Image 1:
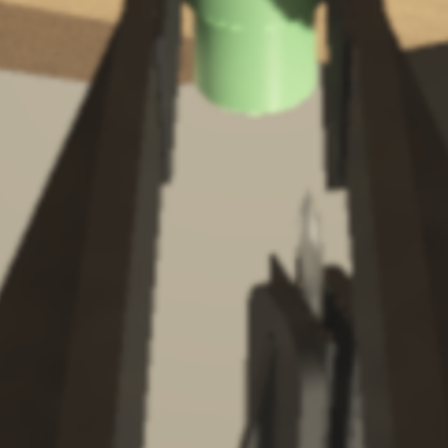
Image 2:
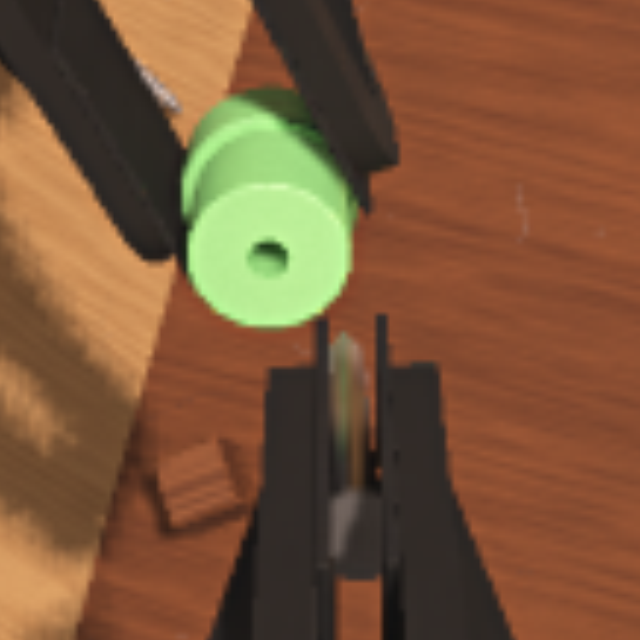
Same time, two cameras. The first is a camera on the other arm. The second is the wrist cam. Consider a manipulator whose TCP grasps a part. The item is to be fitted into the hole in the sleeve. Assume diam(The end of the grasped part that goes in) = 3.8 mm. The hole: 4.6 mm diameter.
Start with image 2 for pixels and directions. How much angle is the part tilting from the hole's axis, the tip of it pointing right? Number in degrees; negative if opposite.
-1
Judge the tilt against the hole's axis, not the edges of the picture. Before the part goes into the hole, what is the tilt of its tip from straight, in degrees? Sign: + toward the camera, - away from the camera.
-5°
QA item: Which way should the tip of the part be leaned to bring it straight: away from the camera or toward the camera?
The tip should be leaned 5° toward the camera.
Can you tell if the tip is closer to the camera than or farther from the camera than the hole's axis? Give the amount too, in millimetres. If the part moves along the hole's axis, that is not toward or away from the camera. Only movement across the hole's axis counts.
closer, 2.4 mm
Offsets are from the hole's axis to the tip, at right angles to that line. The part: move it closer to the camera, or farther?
Farther
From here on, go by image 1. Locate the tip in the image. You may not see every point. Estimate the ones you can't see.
(307, 189)
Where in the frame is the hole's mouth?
(255, 81)
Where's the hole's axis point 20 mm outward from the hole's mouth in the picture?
(256, 189)
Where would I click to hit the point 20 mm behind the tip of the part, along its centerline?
(312, 290)
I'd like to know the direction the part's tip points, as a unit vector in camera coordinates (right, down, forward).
[-0.07, -0.92, -0.38]
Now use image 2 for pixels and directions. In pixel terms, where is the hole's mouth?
(268, 258)
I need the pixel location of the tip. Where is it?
(342, 334)
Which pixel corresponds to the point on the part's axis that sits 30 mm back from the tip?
(355, 480)
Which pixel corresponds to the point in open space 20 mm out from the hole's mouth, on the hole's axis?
(265, 351)
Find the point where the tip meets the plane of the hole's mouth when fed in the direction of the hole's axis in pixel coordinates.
(339, 238)
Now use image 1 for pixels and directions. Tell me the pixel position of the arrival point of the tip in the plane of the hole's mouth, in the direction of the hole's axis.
(309, 77)
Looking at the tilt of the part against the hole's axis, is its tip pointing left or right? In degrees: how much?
left, 3°
